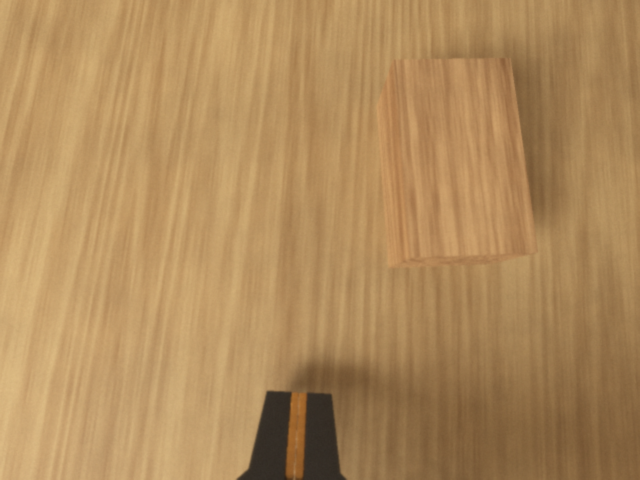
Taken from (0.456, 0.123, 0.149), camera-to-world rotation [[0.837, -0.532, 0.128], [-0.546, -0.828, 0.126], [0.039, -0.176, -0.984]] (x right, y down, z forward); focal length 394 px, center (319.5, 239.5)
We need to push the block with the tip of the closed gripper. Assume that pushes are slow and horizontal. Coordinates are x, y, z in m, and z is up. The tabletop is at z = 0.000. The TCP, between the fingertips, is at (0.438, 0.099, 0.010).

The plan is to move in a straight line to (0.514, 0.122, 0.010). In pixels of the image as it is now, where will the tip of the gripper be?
(441, 225)

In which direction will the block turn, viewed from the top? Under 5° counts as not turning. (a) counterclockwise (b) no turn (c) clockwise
a

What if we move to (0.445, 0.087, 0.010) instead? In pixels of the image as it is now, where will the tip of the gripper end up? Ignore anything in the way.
(334, 419)

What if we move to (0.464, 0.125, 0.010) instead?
(323, 291)
